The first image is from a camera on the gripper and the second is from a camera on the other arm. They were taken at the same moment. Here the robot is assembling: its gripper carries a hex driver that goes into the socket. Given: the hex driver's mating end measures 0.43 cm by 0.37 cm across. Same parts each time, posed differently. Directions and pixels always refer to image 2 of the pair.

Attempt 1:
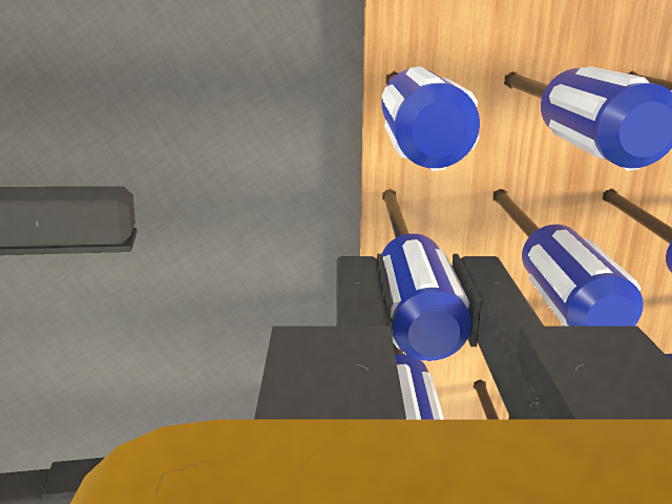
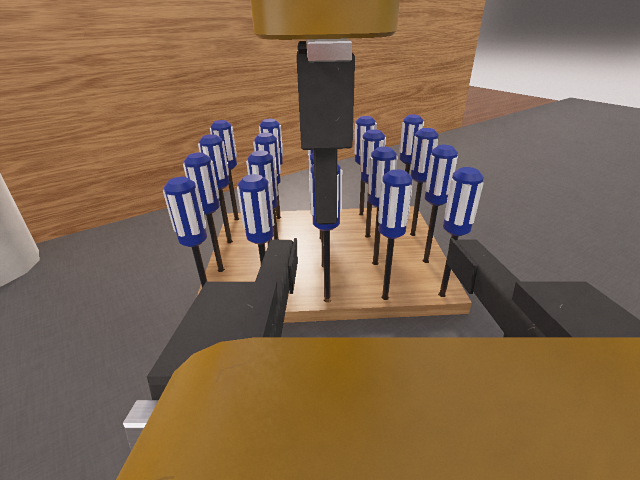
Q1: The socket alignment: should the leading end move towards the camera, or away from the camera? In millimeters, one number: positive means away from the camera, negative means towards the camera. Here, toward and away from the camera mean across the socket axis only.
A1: 0.1
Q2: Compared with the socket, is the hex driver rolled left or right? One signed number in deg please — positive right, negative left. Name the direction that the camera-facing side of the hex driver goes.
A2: 0
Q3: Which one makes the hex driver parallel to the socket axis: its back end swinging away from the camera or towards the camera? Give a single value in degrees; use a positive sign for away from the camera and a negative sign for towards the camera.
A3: 0
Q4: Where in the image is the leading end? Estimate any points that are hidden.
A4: (327, 297)
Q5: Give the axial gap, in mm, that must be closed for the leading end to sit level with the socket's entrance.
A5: 2.3 mm

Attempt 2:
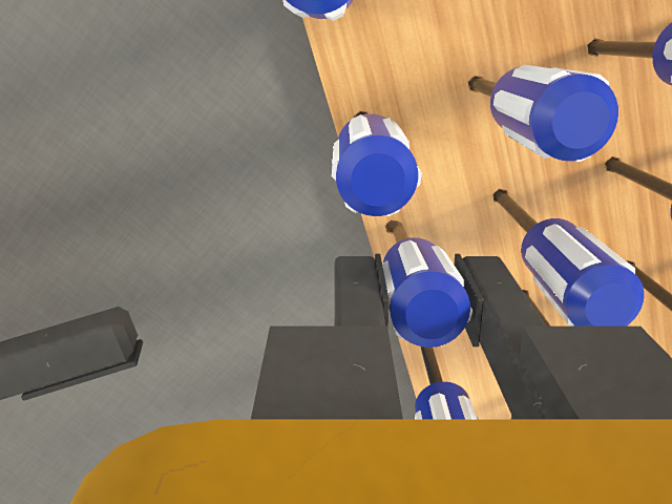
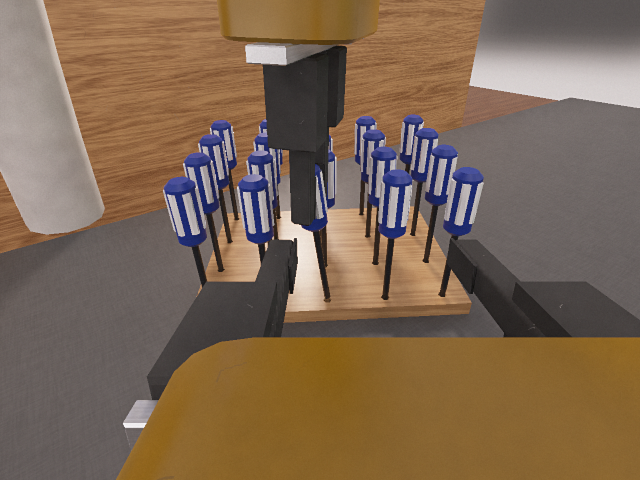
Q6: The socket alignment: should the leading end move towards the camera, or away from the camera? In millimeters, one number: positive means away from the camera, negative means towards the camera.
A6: -1.6
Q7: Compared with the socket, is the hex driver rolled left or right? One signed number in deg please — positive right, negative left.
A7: -5
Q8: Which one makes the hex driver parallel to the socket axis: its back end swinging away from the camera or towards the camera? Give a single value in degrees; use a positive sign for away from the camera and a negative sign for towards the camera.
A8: -1
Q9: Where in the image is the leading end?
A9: (327, 297)
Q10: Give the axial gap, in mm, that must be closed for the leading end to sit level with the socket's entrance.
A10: 1.1 mm
